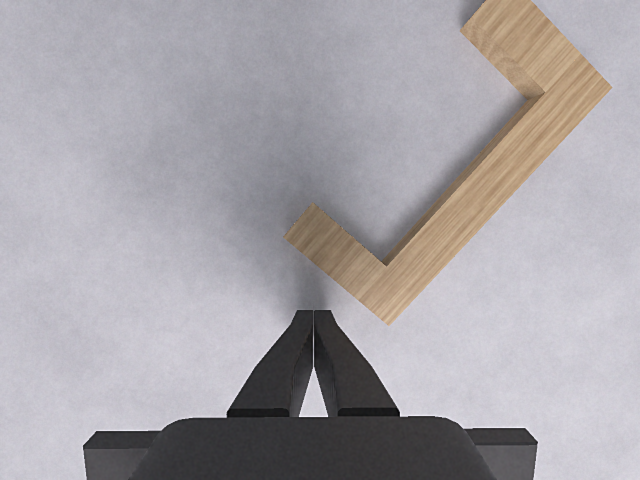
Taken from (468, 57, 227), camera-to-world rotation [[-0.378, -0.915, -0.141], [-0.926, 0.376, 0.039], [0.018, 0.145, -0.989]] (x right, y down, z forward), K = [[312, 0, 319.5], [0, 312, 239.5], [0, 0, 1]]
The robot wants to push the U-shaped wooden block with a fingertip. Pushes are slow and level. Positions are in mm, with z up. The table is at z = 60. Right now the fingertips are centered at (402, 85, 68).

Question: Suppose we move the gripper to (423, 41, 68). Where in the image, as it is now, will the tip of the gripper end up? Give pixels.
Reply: (377, 263)

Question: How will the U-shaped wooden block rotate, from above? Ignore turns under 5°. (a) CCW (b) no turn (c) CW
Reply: b

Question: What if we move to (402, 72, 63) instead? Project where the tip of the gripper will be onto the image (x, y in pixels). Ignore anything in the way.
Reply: (336, 318)
